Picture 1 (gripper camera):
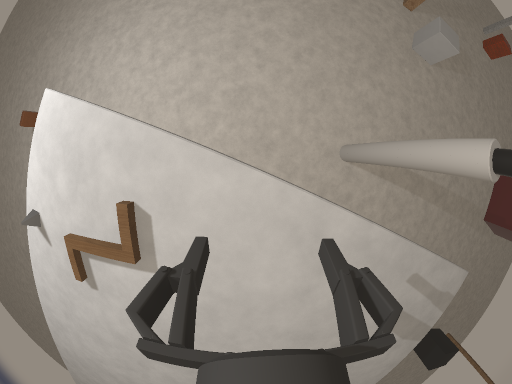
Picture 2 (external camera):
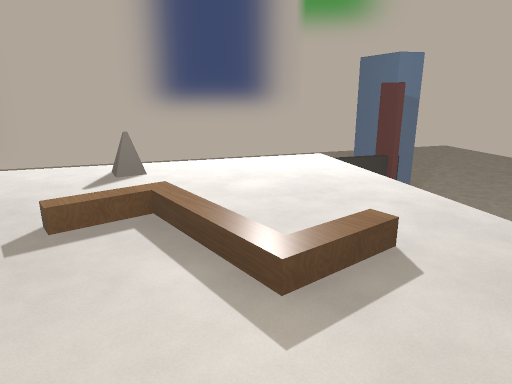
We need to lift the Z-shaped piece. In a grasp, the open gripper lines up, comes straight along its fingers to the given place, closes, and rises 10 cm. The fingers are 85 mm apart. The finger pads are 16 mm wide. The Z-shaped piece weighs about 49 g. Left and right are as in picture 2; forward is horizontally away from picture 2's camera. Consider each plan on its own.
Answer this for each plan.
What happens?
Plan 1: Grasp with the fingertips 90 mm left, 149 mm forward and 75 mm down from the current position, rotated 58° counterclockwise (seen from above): A finger catches its edge, and pushes it aside.
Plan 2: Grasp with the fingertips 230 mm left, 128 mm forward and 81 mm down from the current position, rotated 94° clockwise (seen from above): A finger hits the Z-shaped piece on the way in.
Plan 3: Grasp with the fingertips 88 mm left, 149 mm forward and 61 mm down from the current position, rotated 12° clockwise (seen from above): The fingers miss it, and close on air.
